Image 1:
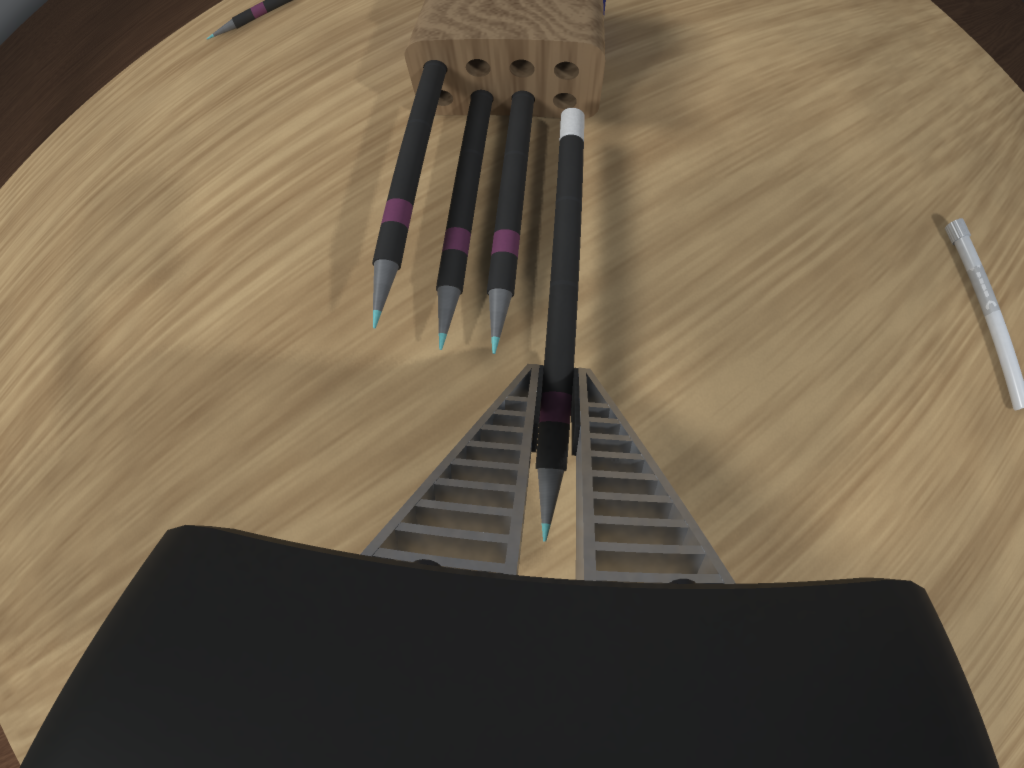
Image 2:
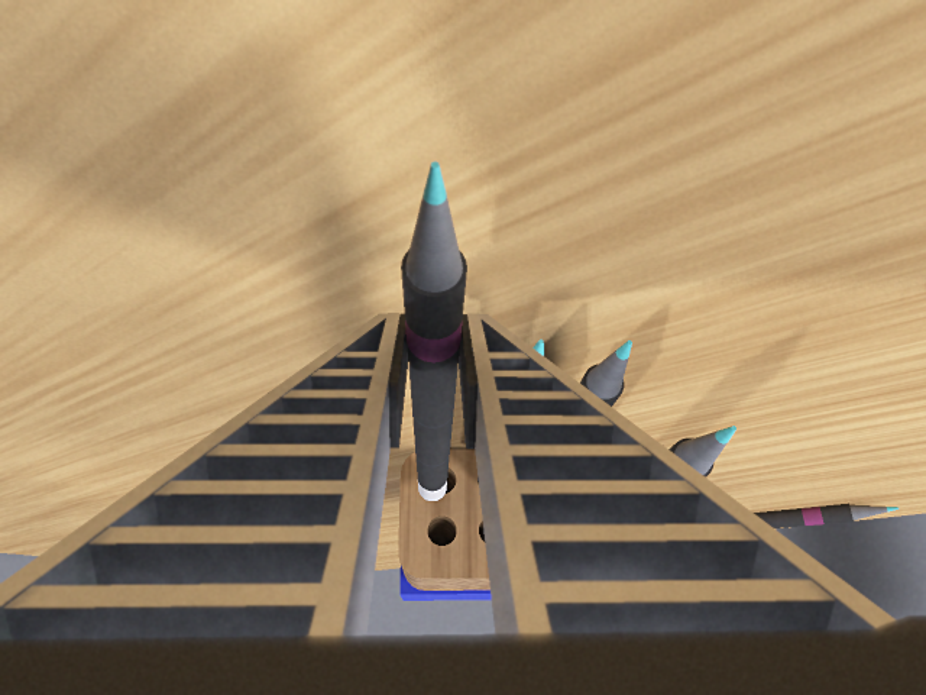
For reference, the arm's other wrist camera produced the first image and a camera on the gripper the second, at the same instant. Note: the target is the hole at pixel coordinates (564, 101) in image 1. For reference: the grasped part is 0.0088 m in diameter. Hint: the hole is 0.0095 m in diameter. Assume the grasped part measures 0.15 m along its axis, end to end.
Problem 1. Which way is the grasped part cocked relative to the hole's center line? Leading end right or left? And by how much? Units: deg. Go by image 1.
0°

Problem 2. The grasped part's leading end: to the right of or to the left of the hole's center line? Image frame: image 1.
right

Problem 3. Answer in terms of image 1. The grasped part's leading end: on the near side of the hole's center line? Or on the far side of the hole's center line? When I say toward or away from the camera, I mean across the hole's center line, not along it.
near side

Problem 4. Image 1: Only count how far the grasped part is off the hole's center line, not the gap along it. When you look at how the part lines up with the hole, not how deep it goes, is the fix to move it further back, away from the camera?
Yes

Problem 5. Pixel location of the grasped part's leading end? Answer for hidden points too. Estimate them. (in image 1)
(572, 114)

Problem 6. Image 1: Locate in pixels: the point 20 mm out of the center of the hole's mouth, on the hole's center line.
(562, 136)

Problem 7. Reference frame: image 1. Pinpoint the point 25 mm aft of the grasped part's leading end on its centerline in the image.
(570, 163)

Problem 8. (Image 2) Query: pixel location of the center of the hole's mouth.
(442, 479)

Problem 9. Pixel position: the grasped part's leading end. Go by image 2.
(432, 487)

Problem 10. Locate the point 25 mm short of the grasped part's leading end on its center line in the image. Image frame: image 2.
(432, 467)

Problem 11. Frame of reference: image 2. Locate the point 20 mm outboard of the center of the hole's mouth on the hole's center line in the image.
(443, 464)

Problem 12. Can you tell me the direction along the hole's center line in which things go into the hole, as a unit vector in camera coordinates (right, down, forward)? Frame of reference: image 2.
[-0.04, 0.42, 0.91]

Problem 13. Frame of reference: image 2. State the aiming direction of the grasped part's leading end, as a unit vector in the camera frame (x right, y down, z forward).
[-0.04, 0.42, 0.91]

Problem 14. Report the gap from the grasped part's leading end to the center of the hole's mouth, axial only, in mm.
12.9

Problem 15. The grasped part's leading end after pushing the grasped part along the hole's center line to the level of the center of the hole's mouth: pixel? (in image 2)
(432, 496)

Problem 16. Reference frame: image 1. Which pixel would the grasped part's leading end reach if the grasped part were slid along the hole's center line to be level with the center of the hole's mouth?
(573, 91)
